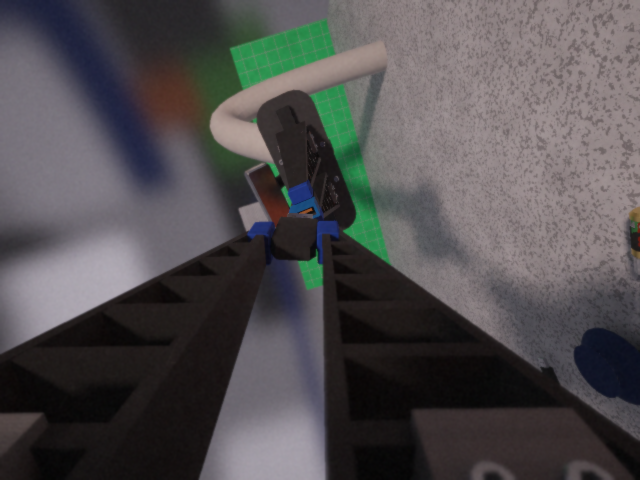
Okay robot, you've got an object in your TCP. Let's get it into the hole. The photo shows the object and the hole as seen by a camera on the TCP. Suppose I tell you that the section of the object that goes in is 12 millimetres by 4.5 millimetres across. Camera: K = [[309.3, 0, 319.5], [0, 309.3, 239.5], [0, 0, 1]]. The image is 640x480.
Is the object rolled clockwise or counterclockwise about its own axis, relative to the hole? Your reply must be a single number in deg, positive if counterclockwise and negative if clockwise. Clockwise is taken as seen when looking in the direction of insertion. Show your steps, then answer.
Across its tip, its midline runs from [288, 217] to [312, 218]
Matched to the hole, that would run from [289, 222] to [311, 213]
So it's rolled about 26° clockwise
=> -26
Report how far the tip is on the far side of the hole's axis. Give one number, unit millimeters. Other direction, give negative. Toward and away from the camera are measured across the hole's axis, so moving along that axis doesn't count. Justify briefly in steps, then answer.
Tip at [300, 217], hole at [304, 214]
Gap along the axis ≈ 16.5 mm
Pushed straight in, it lands at [301, 207]
Its miss has a component of 6.3 px towards the camera
Scale that way ≈ 1.77 px/mm
Offset = 6.3 / 1.77 = 3.6 mm
=> -3.6
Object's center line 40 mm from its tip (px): [293, 248]
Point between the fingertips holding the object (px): [296, 235]
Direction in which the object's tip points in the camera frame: [0.00, -0.35, 0.94]
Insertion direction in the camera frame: [-0.02, -0.39, 0.92]
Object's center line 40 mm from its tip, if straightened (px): [295, 252]
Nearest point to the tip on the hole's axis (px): [303, 224]
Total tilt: 2°
